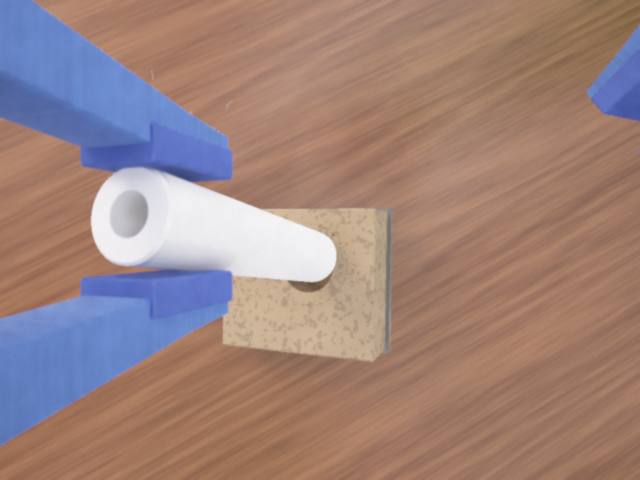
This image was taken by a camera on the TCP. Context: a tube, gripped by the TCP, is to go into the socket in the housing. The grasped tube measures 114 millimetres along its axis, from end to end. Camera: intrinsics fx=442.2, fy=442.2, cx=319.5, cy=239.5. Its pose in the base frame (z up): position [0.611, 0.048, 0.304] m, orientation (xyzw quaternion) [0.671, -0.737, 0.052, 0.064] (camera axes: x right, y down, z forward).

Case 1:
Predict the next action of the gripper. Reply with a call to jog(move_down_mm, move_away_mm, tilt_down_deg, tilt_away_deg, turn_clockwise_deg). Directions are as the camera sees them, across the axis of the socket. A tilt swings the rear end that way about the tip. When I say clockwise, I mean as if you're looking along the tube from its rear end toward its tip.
jog(3.6, 7.7, 7, 0, 0)

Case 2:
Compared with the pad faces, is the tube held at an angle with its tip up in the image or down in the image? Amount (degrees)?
6.9° down

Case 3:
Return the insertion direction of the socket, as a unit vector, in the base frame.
[-0.05, -0.49, -0.87]

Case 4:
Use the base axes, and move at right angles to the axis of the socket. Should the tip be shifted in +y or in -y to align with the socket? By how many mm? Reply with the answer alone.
6.7 mm +y

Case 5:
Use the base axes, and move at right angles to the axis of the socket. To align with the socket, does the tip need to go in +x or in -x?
-x

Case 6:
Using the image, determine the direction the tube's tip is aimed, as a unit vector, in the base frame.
[-0.17, -0.48, -0.86]

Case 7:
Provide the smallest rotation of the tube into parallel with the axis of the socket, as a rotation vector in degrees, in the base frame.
[0, -6, 3]
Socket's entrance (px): [307, 265]
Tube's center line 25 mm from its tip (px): [290, 251]
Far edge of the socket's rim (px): [282, 268]
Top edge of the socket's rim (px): [304, 237]
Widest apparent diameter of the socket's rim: 55 px
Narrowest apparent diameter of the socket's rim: 51 px
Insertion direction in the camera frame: [0.34, 0.00, 0.94]
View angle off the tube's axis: 21.8°
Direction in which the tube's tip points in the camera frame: [0.35, 0.12, 0.93]
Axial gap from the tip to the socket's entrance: 11.7 mm
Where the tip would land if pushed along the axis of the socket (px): [321, 255]
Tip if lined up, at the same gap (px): [298, 266]
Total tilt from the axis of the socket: 6.9°
